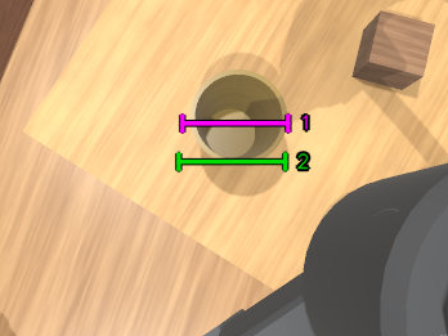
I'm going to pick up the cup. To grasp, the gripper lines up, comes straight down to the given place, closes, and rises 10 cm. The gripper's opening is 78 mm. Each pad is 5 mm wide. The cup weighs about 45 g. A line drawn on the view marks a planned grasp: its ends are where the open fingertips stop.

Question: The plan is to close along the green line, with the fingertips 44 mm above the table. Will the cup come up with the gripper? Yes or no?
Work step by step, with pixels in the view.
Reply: Open fingertips: (178, 161) and (285, 161)
Way in: clear.
The fingers overlap it by 28 mm from their tips.
They meet a corner or a slope.
That's too steep for friction to hold.
Answer: No
